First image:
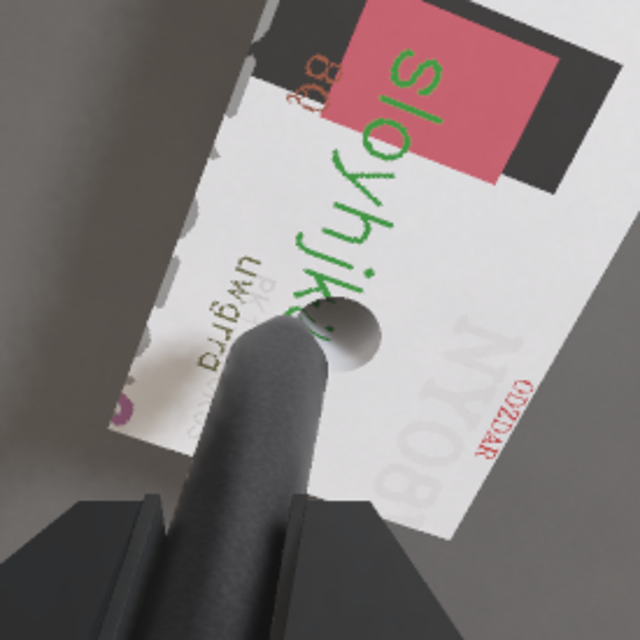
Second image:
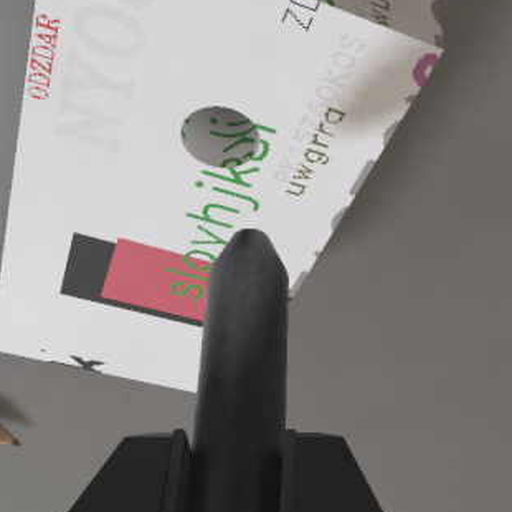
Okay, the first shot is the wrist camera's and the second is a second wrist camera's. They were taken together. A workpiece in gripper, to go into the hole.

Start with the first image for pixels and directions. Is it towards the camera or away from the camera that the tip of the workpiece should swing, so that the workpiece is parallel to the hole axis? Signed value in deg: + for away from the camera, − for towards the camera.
-1

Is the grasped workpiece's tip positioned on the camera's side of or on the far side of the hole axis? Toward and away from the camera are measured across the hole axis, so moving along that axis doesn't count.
camera's side

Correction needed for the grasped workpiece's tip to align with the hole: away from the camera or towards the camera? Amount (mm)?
6 mm away

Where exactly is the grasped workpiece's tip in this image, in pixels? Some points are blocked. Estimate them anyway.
[285, 335]

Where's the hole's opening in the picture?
[336, 335]

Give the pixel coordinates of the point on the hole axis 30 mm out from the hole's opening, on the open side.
[309, 543]

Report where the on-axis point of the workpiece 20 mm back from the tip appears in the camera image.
[249, 475]

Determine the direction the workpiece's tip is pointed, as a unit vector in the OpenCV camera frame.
[0.02, -0.43, 0.90]

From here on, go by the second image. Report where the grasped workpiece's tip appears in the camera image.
[250, 241]

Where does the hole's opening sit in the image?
[220, 138]

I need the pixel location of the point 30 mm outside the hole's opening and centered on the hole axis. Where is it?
[190, 351]

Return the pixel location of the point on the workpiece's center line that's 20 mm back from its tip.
[242, 392]

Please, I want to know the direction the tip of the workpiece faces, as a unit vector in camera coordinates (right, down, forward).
[-0.02, -0.81, 0.59]

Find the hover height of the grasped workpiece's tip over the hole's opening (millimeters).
10

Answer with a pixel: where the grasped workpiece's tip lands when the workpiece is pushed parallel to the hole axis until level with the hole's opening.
[256, 179]

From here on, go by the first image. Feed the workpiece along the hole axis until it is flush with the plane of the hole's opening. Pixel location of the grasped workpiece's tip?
[297, 280]

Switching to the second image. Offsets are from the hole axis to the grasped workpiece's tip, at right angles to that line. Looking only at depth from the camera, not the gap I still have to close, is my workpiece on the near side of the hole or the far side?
It's on the far side.

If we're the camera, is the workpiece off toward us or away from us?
away from us
